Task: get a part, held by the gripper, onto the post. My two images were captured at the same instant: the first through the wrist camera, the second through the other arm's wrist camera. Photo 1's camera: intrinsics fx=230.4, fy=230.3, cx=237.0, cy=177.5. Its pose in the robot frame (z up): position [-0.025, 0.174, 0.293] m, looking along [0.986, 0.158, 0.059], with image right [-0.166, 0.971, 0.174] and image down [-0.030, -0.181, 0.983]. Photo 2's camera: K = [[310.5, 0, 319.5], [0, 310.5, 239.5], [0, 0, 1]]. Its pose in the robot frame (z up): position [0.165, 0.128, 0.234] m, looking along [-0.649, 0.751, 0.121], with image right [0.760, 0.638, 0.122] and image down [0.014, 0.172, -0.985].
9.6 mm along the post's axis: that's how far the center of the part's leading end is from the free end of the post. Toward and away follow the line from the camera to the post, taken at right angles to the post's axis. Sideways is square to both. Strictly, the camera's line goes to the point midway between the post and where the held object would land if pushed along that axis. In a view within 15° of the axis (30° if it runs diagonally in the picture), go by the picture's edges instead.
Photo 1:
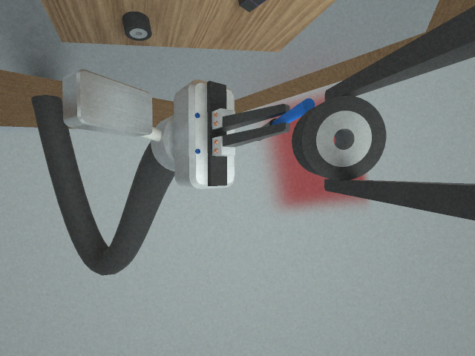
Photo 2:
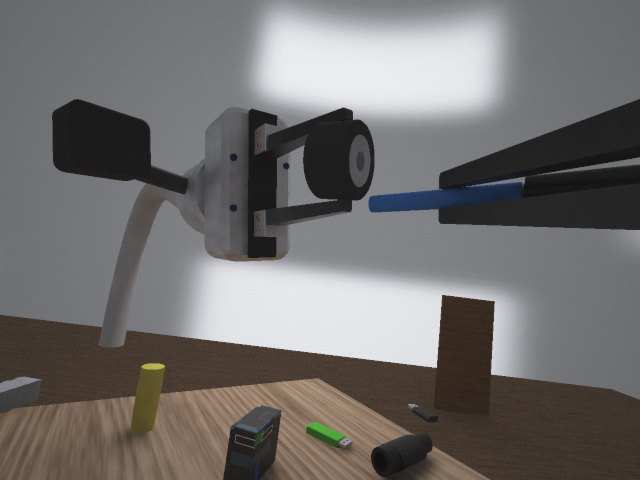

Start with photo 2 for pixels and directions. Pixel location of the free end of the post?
(372, 204)
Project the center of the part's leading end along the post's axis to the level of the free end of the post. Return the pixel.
(378, 158)
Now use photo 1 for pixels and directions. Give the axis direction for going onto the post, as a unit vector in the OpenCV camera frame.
[-0.17, -0.03, 0.99]
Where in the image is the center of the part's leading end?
(326, 140)
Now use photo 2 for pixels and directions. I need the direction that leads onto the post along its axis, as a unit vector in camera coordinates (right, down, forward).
[0.76, 0.01, -0.65]
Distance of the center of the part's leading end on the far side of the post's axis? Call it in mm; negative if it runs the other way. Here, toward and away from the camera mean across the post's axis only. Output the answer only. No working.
9.1
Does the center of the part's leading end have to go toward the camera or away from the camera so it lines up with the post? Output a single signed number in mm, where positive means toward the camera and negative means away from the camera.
9.1
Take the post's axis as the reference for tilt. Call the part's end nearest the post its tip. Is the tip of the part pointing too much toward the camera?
No
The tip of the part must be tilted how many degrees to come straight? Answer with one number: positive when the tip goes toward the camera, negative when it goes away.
+8°
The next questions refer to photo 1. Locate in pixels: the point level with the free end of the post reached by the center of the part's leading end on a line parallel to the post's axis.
(317, 143)
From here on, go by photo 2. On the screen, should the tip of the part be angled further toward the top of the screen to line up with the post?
Yes
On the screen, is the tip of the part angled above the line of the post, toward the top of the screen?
No
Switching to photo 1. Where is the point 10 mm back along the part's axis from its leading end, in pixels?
(334, 140)
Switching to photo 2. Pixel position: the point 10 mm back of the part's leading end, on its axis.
(341, 161)
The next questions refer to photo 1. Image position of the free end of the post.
(308, 104)
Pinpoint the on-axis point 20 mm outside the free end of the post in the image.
(329, 92)
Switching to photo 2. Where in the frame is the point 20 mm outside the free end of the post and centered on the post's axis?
(335, 207)
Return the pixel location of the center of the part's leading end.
(360, 161)
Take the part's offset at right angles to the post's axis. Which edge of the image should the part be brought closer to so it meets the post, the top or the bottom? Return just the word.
bottom
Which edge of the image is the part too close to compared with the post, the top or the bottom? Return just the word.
top
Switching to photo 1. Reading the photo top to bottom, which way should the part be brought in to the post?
Toward the top
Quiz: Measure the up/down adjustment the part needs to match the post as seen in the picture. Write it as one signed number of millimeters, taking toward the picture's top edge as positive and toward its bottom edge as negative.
+21.2 mm
